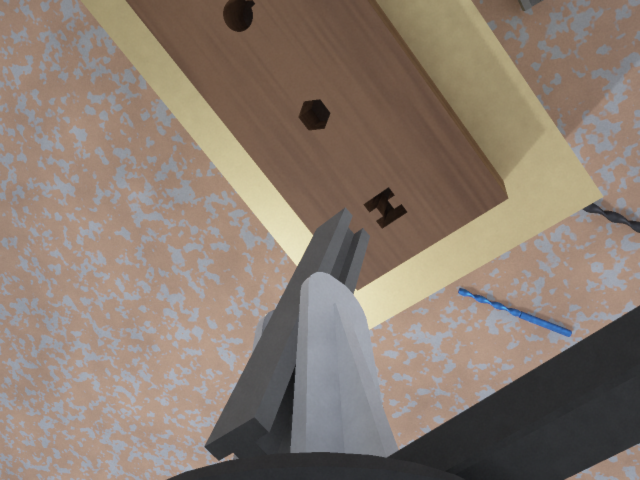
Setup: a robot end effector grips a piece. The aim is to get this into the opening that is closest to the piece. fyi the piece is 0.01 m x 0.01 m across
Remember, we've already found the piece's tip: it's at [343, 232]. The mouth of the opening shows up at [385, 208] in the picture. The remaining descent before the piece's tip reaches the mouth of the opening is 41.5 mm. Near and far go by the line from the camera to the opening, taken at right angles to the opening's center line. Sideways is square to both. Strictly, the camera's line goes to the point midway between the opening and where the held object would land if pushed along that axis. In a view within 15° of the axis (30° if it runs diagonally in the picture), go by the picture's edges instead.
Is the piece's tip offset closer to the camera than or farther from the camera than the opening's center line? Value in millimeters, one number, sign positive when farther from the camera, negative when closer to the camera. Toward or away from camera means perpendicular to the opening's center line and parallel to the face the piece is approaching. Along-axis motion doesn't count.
-4

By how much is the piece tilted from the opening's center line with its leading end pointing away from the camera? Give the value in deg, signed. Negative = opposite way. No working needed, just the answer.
-1.4

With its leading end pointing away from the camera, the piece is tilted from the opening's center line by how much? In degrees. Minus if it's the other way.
-1.4

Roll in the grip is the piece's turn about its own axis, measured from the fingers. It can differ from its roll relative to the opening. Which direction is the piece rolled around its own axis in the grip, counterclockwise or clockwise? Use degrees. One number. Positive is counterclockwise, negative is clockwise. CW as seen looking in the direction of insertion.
-5.2

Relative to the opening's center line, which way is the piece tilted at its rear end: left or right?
Right
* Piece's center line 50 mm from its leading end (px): [298, 343]
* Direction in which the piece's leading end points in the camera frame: [0.20, -0.41, 0.89]
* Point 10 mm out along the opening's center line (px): [381, 218]
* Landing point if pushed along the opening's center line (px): [366, 187]
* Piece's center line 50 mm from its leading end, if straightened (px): [290, 333]
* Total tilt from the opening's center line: 2.7°
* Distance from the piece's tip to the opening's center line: 9 mm
